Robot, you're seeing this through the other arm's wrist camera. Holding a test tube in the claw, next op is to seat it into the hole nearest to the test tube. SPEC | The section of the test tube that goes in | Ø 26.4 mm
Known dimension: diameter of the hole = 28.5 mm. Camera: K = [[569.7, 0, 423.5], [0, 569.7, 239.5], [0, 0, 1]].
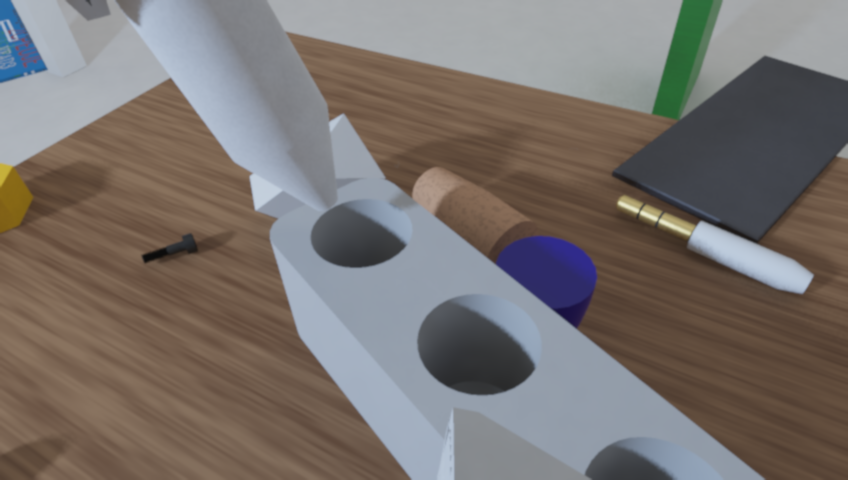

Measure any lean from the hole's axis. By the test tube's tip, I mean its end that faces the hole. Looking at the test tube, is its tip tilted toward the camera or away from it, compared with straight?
toward
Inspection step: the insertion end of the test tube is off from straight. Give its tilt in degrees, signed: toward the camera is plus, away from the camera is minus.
7.7°
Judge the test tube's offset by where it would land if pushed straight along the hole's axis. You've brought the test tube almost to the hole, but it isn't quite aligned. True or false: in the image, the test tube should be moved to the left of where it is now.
False
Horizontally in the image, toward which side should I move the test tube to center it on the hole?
The right.
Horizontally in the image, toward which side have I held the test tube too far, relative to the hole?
The left.
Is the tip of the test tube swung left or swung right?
It's swung right.
